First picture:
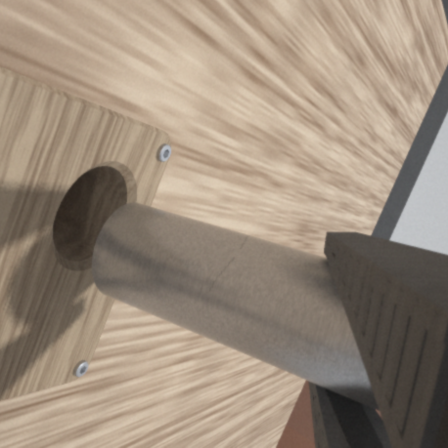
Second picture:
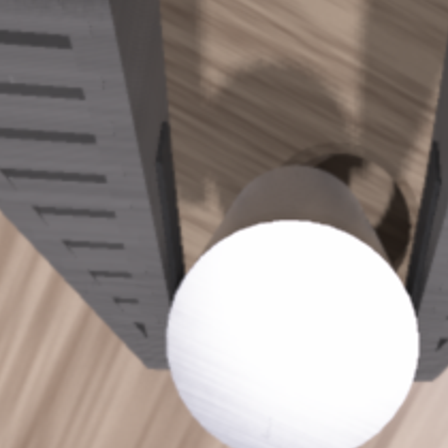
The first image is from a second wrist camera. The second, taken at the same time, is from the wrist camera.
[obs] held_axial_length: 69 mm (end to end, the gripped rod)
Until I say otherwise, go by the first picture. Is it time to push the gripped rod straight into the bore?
Not yet. Tilt the gripped rod's tail end 8° down in the image and 3° away from the camera, pivoting on its leading end. Move the gripped rod 4 mm up in the image and 5 mm towards the camera. Then push it straight in.
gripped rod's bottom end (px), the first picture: (125, 249)
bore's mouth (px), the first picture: (97, 217)
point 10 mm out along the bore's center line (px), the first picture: (127, 233)
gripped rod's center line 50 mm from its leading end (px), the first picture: (320, 318)
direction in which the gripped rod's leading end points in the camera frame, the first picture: [-0.81, -0.24, 0.54]
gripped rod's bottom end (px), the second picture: (298, 240)
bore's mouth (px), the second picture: (338, 229)
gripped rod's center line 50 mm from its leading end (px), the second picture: (295, 305)
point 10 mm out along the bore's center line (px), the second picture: (332, 234)
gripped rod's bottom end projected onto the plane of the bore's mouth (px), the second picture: (305, 235)
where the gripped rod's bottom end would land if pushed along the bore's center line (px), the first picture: (99, 235)

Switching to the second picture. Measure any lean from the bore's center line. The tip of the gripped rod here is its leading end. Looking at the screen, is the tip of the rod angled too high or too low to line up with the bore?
Too high
